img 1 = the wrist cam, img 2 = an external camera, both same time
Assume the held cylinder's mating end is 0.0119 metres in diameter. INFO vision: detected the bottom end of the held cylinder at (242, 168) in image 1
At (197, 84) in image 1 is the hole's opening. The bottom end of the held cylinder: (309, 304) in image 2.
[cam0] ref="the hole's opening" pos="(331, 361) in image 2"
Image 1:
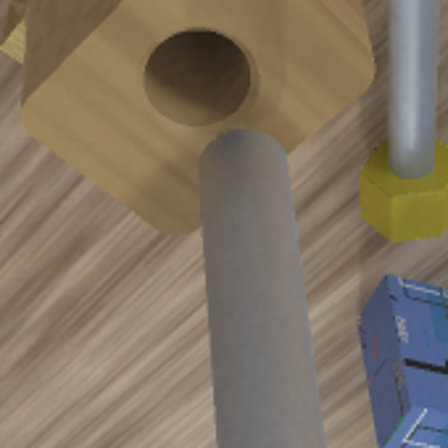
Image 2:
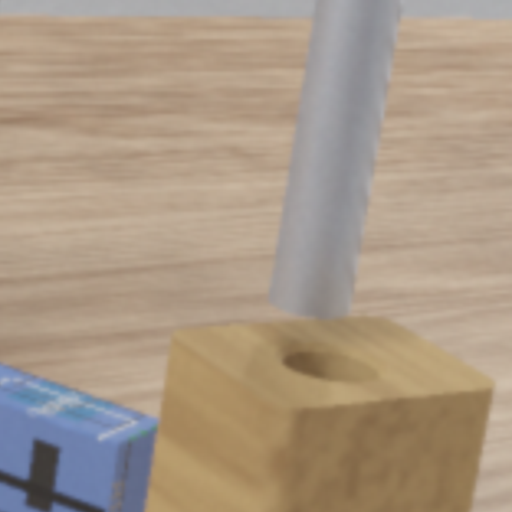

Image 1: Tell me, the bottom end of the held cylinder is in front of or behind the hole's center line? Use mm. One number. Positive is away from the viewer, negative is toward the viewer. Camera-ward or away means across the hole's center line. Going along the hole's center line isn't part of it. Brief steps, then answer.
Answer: Image 1: tip at (242, 168), hole at (197, 84)
Image 2: tip at (309, 304), hole at (331, 361)
Let g be the gap along the axis, d the offset away from image 1's camera, and s the offset to the right in image 1
s ≈ 4.8 mm
In image 1 it looks 10.5 mm out along the axis: 0.56 g + 0.83 d - 0.02 s = 10.5
In image 2 it looks 7.6 mm out along the axis: 0.94 g + 0.33 d + 0.01 s = 7.6
Solving: g = 4.7 mm, d = 9.6 mm
So: 9.6
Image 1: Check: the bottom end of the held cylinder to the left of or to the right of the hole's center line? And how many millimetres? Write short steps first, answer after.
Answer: Tip at (242, 168), hole at (197, 84)
Gap along the axis ≈ 4.6 mm
Pushed straight in, it lands at (240, 146)
Its miss has a component of 37.2 px to the right
Scale that way ≈ 7.71 px/mm
Offset = 37.2 / 7.71 = 4.8 mm
So: 4.8 mm right
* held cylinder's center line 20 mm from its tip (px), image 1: (253, 273)
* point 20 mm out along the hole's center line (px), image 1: (205, 187)
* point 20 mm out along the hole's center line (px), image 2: (354, 226)
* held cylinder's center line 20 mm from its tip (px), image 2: (331, 171)
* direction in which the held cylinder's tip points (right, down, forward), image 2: [-0.18, 0.96, 0.23]
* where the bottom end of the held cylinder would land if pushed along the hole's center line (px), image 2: (304, 334)
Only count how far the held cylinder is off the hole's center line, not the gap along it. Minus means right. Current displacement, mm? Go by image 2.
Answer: 4.4 mm
